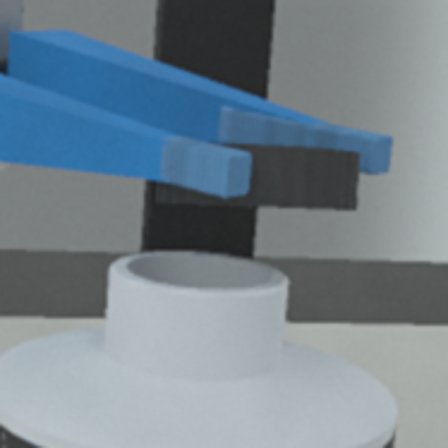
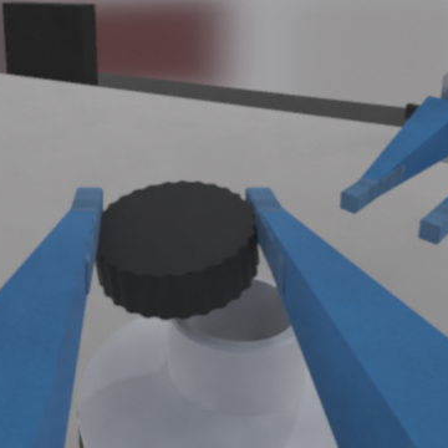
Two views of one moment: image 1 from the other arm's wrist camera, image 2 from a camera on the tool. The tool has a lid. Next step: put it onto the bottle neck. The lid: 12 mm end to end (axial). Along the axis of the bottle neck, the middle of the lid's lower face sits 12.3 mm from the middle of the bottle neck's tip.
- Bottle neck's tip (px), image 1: [199, 270]
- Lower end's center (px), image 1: [256, 206]
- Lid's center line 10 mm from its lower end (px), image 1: [258, 159]
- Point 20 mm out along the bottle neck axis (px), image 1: [206, 174]
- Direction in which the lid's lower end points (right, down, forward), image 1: [-0.04, 1.00, 0.04]
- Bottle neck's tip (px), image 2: [236, 305]
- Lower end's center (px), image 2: [177, 262]
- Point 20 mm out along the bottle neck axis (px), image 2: [237, 235]
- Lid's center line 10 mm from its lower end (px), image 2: [173, 229]
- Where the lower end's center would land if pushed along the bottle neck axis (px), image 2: [178, 304]
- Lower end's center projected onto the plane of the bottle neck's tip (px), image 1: [251, 263]
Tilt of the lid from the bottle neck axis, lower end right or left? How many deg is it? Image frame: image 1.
Right, 2°
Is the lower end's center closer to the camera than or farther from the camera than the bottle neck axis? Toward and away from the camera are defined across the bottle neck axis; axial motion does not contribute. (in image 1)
Farther
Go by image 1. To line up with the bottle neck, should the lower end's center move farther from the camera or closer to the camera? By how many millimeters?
Closer, 11.0 mm
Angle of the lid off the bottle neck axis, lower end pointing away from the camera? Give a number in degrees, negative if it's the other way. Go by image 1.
-10
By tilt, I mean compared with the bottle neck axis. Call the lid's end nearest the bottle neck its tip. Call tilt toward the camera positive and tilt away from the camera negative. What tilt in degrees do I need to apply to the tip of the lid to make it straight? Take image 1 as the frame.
-10°
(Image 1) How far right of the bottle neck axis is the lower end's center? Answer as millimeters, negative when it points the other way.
+10.8
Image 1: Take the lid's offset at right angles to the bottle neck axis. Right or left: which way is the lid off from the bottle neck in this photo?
It's off to the right.
